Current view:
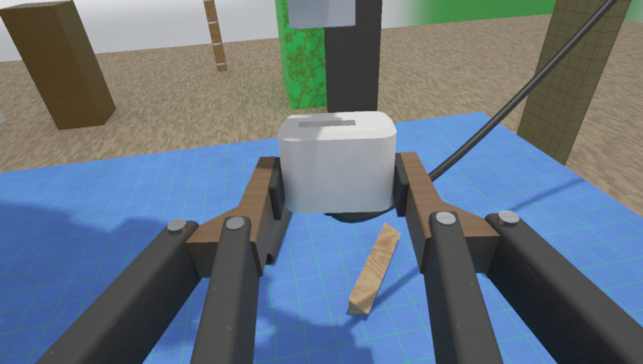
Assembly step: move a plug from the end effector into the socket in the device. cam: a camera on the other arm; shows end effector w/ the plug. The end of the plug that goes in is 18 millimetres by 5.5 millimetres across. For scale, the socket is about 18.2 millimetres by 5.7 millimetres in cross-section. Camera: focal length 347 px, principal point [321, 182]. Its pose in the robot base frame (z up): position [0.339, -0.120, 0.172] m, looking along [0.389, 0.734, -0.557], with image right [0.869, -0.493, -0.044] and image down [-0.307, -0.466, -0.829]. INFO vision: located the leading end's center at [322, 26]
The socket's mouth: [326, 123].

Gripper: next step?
It's lined up and straight, so guide it straight in.

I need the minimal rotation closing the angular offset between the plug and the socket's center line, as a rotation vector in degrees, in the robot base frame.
[0, 0, 0]

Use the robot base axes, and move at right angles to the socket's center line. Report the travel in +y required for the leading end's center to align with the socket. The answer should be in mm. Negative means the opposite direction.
0.0

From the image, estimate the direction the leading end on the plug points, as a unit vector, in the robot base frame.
[-0.05, -0.09, -1.00]
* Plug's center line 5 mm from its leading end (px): [321, 6]
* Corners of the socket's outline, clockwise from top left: [299, 121], [354, 119], [355, 125], [297, 127]
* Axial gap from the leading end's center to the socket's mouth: 28.4 mm
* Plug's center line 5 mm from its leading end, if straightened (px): [321, 6]
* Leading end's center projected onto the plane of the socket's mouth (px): [326, 123]
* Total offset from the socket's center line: 0.0 mm
